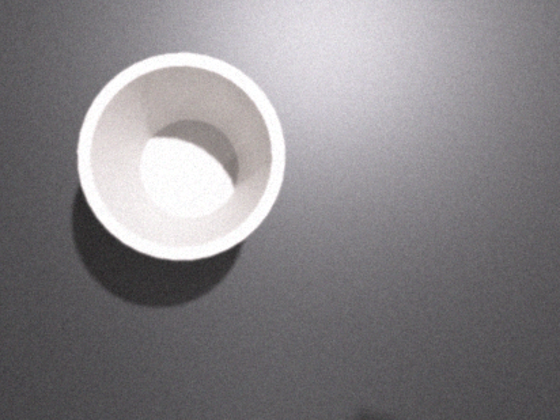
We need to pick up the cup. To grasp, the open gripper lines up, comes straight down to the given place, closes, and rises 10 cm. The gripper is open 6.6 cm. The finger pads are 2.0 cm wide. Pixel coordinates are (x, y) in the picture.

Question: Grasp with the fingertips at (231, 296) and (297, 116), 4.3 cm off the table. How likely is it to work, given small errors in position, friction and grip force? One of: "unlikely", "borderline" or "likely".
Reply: unlikely
